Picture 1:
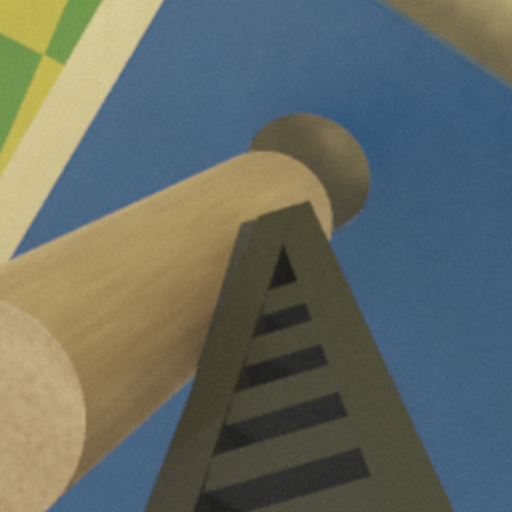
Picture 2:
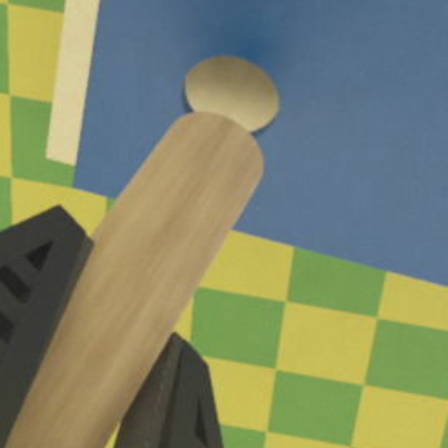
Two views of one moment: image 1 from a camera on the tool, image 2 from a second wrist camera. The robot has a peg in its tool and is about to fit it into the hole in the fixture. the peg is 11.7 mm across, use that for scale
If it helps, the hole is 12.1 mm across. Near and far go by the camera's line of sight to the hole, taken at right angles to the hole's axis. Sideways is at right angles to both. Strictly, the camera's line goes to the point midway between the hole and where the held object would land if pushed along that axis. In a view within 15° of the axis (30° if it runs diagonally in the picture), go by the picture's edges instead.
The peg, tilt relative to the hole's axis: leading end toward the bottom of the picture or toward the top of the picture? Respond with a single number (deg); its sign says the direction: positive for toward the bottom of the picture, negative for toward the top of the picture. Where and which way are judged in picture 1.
+10
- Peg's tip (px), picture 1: (264, 220)
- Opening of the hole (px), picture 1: (305, 177)
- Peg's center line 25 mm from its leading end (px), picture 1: (173, 279)
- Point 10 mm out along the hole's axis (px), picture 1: (278, 212)
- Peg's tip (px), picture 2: (214, 155)
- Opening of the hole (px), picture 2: (229, 100)
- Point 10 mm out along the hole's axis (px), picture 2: (212, 142)
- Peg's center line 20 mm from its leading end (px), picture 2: (141, 266)
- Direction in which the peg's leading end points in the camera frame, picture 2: [0.27, -0.52, 0.81]
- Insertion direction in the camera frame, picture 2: [0.11, -0.50, 0.86]
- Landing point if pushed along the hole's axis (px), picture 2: (233, 105)
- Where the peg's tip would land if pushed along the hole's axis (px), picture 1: (296, 178)

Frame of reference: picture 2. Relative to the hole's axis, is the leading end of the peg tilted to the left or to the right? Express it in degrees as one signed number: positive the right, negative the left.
+8

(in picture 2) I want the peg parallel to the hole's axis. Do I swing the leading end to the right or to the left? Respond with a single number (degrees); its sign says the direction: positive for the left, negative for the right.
+8

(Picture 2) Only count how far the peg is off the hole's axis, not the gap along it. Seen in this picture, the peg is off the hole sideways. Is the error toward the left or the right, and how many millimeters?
Toward the right, 0.7 mm

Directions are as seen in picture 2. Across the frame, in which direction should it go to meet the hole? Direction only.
left
